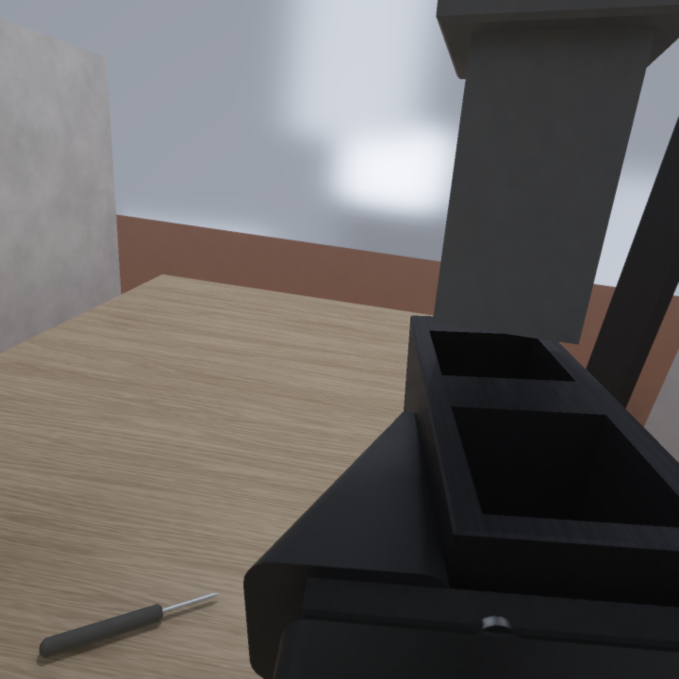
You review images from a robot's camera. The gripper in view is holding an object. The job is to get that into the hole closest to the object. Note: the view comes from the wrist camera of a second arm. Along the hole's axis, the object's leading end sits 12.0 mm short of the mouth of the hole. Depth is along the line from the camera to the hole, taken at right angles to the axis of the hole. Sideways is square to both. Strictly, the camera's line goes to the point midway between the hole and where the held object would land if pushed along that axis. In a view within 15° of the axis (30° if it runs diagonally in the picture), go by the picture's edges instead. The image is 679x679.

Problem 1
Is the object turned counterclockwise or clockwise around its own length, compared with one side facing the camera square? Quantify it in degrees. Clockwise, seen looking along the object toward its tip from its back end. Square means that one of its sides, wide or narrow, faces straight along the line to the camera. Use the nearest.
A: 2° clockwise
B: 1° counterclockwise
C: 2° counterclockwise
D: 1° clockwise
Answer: C
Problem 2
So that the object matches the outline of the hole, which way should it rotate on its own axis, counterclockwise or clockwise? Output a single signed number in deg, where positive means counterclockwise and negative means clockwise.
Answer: 14
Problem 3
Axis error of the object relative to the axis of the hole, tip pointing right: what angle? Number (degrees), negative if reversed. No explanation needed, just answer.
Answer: -2
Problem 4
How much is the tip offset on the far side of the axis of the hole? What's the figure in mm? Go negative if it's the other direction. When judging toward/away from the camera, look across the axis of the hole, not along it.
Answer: -3.8
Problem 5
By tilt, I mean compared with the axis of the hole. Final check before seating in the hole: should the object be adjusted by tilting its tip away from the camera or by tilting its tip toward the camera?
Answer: It should be adjusted by tilting its tip 4° away from the camera.
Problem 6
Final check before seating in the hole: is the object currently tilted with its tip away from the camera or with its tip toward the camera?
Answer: It is tilted with its tip 4° toward the camera.
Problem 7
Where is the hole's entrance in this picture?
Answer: x=493, y=352
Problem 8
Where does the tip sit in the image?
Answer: x=502, y=317
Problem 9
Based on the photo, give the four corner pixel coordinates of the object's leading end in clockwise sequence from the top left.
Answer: x=447, y=297, x=561, y=312, x=578, y=344, x=432, y=322
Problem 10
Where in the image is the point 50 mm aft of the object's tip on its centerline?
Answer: x=540, y=109
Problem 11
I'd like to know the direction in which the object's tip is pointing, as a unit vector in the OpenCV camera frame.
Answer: [-0.07, 0.95, 0.31]
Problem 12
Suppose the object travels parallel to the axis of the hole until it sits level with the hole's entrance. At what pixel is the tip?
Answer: x=495, y=358
